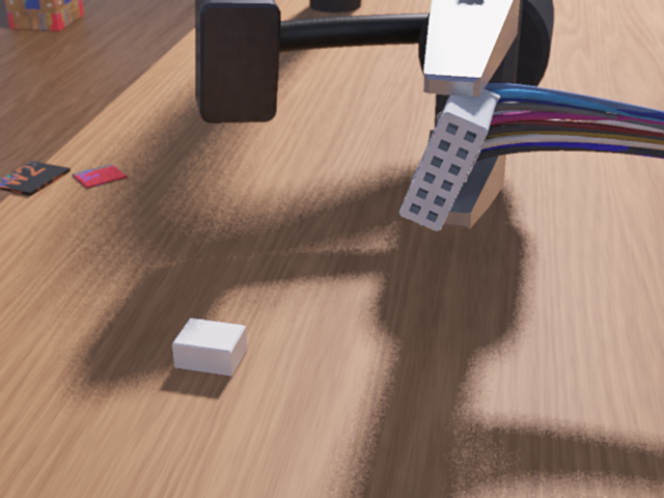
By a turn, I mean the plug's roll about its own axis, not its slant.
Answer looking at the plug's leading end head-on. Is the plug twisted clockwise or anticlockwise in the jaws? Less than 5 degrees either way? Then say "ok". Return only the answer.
clockwise
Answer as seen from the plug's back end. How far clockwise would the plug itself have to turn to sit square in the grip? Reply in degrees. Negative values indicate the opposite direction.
20
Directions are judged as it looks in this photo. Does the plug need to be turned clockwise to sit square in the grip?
no
